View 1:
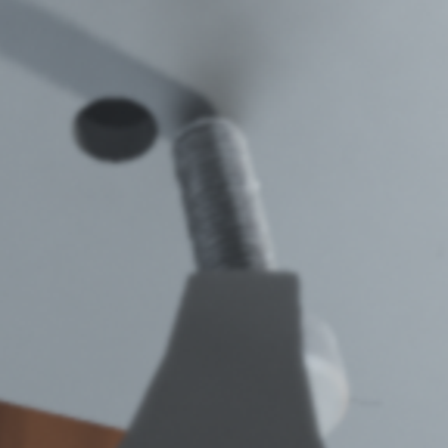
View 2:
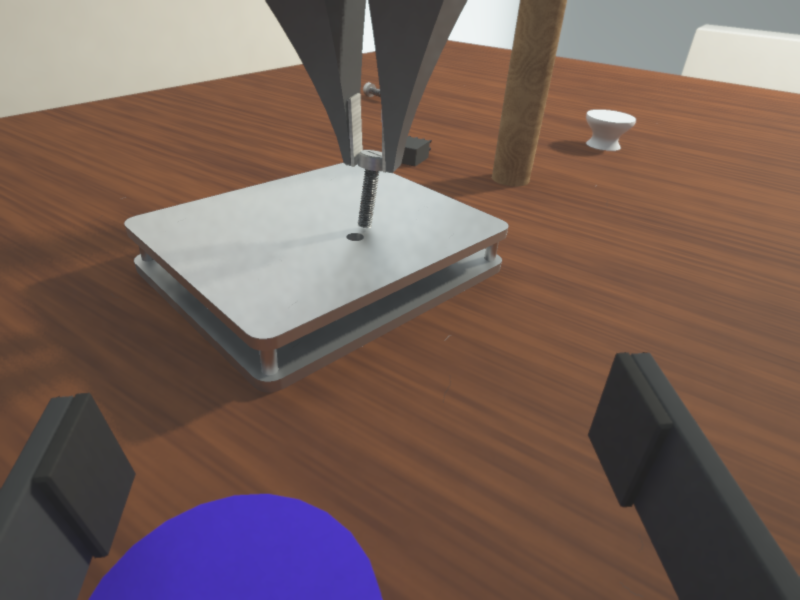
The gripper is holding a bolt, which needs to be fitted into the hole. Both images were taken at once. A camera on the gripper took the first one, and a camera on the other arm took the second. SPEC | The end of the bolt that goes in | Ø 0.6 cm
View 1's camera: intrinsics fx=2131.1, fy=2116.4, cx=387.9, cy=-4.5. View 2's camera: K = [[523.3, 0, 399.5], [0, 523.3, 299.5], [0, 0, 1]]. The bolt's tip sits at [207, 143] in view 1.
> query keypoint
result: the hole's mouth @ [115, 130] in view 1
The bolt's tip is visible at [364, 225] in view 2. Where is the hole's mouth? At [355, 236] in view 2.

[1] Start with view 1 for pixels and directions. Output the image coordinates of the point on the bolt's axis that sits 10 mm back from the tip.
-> [227, 231]
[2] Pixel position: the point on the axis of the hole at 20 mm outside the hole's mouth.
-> [106, 305]
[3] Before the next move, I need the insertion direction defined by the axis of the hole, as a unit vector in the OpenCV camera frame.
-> [-0.07, -0.59, 0.80]
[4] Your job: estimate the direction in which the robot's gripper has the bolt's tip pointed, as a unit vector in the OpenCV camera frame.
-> [-0.22, -0.62, 0.75]
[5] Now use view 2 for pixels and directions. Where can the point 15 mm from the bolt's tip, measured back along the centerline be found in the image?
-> [369, 188]
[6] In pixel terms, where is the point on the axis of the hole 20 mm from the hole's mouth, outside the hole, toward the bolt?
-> [355, 187]
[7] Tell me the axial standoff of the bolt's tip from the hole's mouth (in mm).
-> 1.7
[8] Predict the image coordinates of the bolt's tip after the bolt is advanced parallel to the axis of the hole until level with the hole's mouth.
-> [364, 229]
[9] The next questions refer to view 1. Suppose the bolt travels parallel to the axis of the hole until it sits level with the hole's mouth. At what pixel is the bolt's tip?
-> [207, 130]
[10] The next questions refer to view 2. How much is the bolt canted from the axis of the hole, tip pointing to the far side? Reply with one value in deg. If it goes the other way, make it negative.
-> -6.5
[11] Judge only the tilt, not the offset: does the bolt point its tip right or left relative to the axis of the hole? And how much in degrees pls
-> 6.4 degrees left
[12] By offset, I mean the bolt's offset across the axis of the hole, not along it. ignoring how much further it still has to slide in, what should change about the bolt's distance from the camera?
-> make it closer
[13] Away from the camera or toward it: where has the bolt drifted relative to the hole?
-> Away from it
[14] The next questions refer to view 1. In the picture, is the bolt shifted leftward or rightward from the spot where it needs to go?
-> It's shifted rightward.
